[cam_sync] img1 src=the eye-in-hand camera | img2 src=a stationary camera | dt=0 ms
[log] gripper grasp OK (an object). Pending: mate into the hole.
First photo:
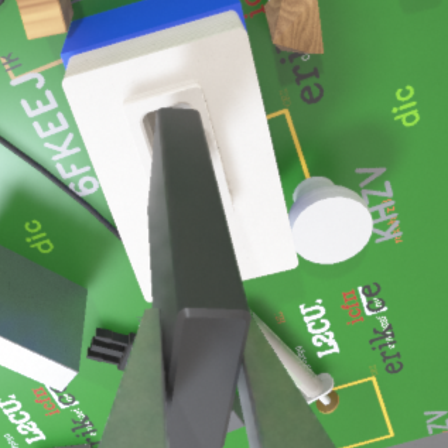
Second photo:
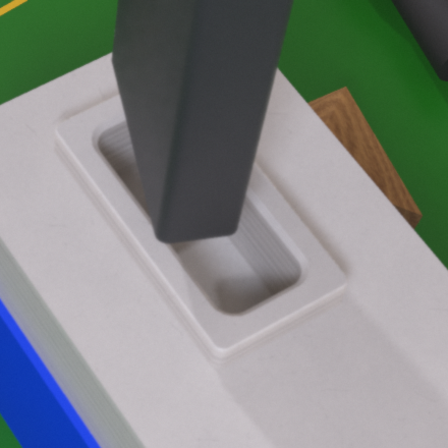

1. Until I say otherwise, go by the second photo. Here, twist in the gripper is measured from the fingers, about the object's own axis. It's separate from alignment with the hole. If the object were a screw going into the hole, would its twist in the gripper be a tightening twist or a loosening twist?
It would be a tightening twist of 7 degrees.
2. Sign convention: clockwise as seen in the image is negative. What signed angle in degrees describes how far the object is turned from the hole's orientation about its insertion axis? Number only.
-21
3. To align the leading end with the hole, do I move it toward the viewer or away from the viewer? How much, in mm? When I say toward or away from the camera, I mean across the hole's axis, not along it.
4.1 mm toward
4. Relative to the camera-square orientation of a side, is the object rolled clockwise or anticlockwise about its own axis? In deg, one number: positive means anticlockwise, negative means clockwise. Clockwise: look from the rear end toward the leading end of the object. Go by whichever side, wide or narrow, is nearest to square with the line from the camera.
20
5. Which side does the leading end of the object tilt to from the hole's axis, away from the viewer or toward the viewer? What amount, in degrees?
1° toward
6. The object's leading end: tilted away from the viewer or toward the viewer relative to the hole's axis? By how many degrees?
1° toward
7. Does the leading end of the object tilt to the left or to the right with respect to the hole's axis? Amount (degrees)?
1° left
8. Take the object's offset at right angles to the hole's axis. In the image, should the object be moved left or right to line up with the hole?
Right
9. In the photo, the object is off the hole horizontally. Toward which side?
The left side
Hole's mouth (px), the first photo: (181, 163)
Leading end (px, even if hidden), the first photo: (172, 162)
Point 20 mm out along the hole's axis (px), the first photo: (184, 191)
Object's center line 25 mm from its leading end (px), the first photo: (177, 201)
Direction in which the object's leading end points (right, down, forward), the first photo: [-0.04, -0.48, 0.88]
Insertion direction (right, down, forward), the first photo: [-0.03, -0.48, 0.88]
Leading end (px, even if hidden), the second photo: (172, 144)
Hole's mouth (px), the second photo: (197, 201)
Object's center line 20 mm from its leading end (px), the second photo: (183, 75)
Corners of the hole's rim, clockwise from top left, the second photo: (90, 134), (170, 95), (310, 272), (227, 317)
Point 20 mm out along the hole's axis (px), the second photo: (209, 138)
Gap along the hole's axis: 10.7 mm
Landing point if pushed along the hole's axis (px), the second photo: (167, 178)
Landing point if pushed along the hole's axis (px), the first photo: (171, 148)
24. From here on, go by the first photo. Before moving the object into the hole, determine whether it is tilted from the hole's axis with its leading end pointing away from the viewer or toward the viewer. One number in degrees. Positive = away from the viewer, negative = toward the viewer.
0
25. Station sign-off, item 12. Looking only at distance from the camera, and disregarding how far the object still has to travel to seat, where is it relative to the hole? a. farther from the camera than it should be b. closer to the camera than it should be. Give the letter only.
b
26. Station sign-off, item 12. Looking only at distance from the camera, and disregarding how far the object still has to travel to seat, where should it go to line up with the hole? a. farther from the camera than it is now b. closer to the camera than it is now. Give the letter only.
a
